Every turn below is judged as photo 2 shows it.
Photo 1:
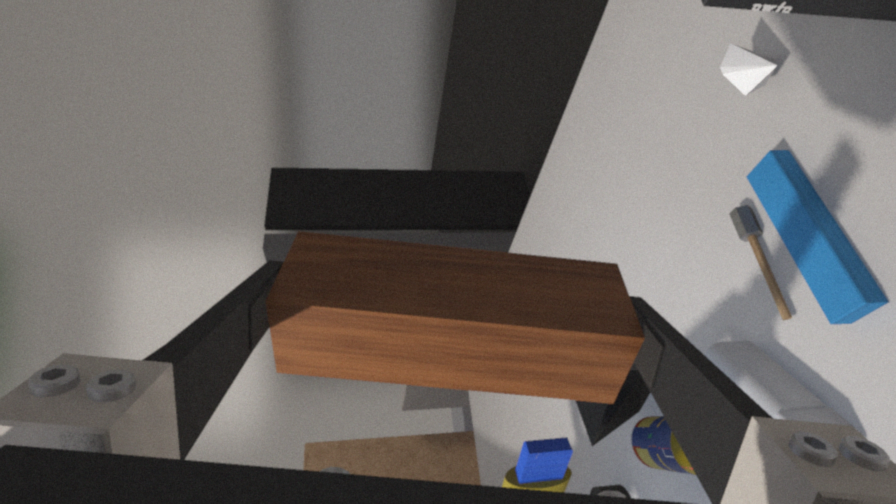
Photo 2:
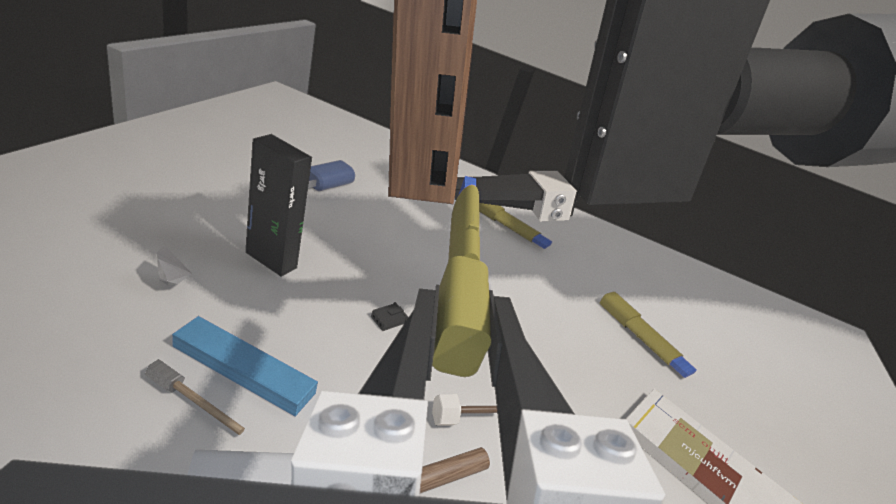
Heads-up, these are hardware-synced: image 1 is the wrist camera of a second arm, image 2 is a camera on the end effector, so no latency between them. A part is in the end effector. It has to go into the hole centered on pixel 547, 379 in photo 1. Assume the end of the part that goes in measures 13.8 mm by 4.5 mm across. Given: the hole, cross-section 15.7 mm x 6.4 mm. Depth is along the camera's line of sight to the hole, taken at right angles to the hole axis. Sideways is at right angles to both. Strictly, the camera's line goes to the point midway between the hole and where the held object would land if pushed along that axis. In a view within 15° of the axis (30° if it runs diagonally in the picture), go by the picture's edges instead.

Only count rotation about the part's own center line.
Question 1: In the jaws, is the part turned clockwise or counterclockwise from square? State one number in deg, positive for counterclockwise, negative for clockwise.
-11.0
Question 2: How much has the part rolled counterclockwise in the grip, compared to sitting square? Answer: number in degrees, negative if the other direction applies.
-11.0
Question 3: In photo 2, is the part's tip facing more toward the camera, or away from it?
Away
